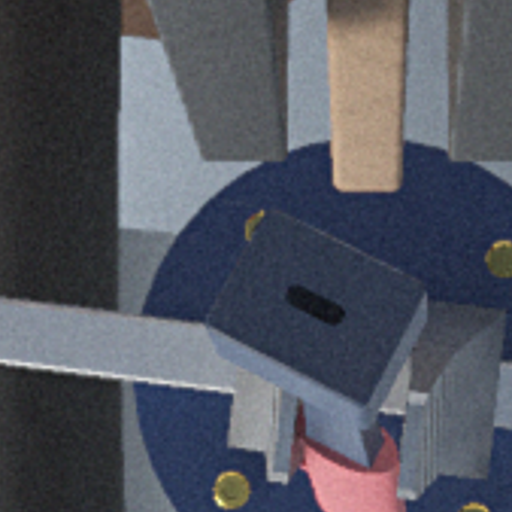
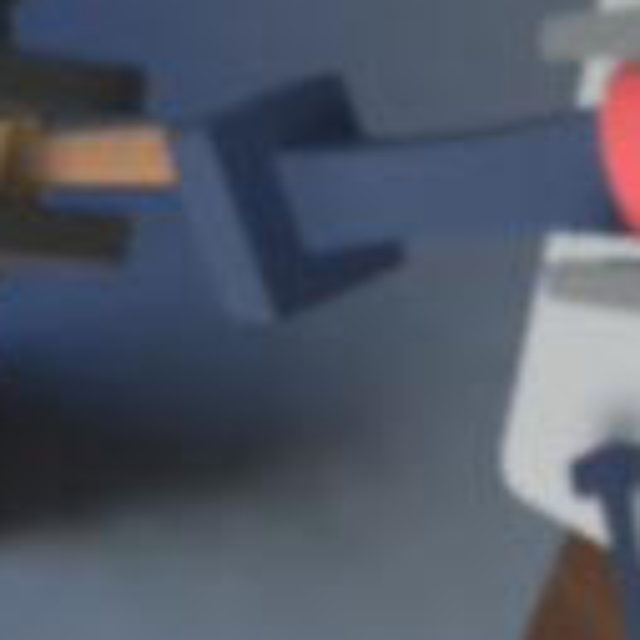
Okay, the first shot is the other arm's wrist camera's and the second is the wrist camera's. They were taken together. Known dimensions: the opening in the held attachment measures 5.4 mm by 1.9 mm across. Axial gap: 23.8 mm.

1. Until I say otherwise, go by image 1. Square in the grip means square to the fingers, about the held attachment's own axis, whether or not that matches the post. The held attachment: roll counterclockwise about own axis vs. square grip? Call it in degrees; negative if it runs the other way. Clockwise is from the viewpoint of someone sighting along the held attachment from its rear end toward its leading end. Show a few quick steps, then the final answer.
Across its leading end, its midline runs from [234, 264] to [397, 346]
Square in the fingers, that would run from [224, 294] to [407, 315]
So it's rolled about 21° counterclockwise
Answer: 21

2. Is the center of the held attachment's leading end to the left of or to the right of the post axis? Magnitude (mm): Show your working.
Leading end at [315, 305], post at [367, 181]
Gap along the axis ≈ 23.8 mm
Pushed straight on, it lands at [308, 216]
Its miss has a component of 60.7 px left
Scale that way ≈ 13.42 px/mm
Offset = 60.7 / 13.42 = 4.5 mm
Answer: 4.5 mm left

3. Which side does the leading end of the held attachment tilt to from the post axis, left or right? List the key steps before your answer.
Leading end at [315, 305]
50 mm back along its center line: [344, 434]
If it were straight, that would be at [325, 437]
The difference has a component of 19.4 px right
At about 9.5 px/mm, that's 19.4 / 9.5 = 2.0 mm
Its rear end leans asin(2.0 / 50) = 2° that way, so its leading end points left
Answer: left

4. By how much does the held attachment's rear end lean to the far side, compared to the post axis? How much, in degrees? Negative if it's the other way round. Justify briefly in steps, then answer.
Leading end at [315, 305]
50 mm back along its center line: [344, 434]
If it were straight, that would be at [325, 437]
The difference has a component of 1.6 px to the far side
At about 9.46 px/mm, that's 1.6 / 9.46 = 0.2 mm
Its rear end leans asin(0.2 / 50) = 0° that way
Answer: 0

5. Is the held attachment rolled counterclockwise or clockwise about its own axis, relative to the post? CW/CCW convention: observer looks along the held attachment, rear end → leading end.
counterclockwise

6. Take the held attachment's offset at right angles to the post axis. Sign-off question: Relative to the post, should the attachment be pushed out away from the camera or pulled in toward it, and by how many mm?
Out away from the camera, 2.5 mm

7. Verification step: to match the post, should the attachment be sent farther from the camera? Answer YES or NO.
YES

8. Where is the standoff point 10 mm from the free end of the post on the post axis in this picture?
[367, 223]

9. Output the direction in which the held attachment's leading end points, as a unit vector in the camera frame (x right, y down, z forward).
[-0.08, -0.37, -0.92]

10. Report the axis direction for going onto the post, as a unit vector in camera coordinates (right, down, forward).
[-0.04, -0.38, -0.92]

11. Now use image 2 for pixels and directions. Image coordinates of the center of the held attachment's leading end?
[257, 199]

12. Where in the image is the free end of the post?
[176, 151]

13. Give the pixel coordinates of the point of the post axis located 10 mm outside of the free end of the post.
[222, 149]

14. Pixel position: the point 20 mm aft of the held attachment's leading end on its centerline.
[383, 188]

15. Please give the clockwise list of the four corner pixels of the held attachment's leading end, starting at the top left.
[156, 132], [288, 78], [355, 263], [226, 322]

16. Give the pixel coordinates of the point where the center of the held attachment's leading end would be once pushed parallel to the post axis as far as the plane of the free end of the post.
[143, 198]

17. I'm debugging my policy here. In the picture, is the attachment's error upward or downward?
Downward
